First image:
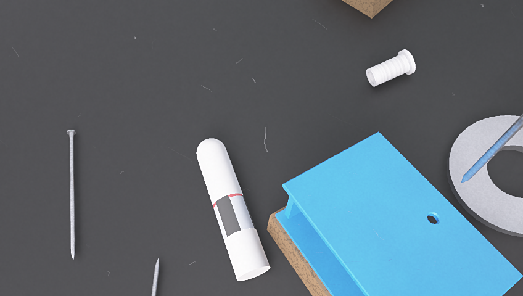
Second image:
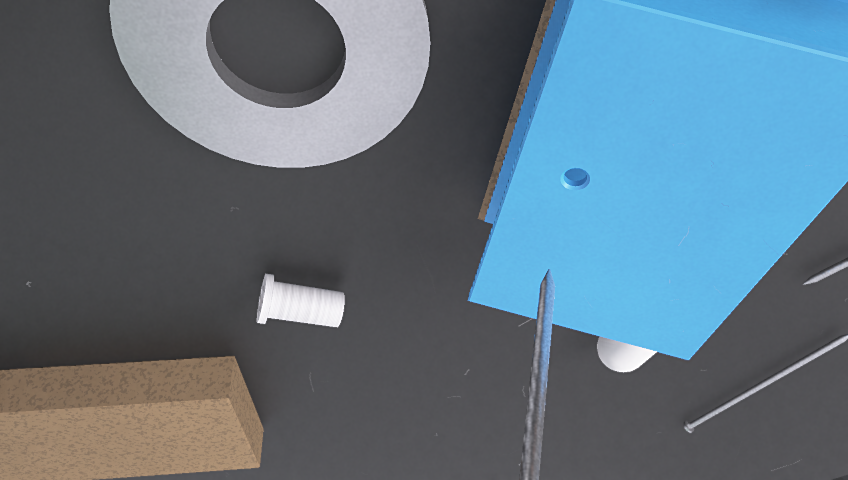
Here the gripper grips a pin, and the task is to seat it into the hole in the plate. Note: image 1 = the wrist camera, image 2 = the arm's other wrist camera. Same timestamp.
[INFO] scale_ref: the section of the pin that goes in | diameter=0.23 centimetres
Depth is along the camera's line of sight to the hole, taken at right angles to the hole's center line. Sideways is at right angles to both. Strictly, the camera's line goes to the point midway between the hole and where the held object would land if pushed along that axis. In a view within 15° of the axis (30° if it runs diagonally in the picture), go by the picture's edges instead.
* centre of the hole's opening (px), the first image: (433, 218)
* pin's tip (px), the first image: (461, 182)
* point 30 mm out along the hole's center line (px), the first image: (475, 177)
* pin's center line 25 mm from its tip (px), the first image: (505, 138)
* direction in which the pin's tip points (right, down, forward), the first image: [-0.07, 0.58, 0.81]
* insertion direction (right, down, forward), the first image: [-0.07, 0.58, 0.81]
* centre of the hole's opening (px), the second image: (575, 179)
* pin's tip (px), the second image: (549, 269)
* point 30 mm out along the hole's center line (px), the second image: (566, 308)
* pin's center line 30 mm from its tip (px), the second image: (532, 444)
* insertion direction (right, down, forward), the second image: [0.21, -0.70, 0.69]
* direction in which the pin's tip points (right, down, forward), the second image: [0.21, -0.70, 0.69]
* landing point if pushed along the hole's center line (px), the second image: (557, 184)
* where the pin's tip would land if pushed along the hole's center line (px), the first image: (433, 210)

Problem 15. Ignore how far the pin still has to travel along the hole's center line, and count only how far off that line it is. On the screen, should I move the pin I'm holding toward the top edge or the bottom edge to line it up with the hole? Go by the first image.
bottom

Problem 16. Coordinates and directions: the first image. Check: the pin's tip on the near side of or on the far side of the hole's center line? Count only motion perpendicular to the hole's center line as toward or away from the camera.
far side

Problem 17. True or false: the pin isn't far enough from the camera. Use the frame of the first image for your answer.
False

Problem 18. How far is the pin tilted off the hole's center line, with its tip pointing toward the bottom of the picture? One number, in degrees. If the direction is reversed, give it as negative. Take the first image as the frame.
0
